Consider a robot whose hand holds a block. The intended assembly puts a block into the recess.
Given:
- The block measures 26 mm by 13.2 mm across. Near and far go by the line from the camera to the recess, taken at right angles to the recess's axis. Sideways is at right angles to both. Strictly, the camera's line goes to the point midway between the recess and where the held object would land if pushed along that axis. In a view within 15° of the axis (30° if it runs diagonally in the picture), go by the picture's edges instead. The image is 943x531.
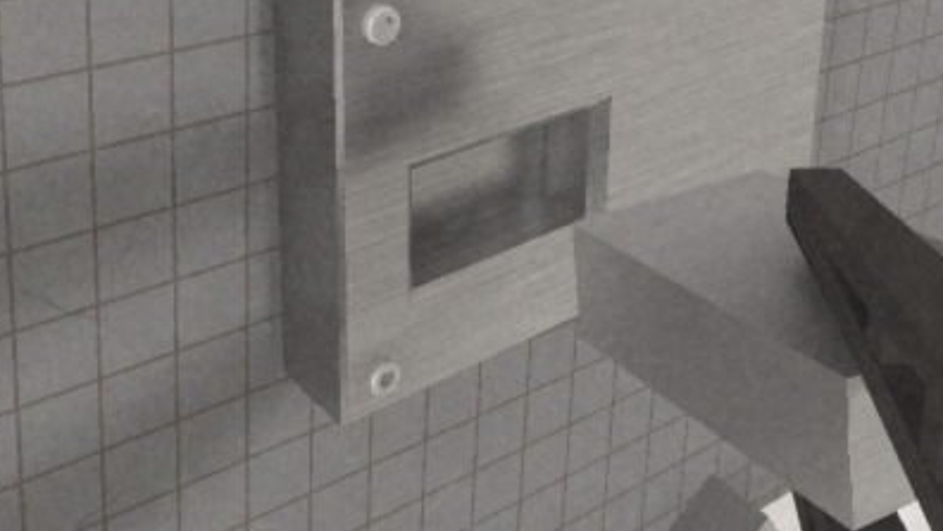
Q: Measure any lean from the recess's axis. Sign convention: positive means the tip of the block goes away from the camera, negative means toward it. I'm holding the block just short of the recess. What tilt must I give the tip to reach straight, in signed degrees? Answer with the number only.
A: -14
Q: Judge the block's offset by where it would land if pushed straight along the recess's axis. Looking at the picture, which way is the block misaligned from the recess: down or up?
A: Up
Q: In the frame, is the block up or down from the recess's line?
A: It's up from the line in the frame.
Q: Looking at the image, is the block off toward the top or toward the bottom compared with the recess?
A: It's off toward the top of the image.
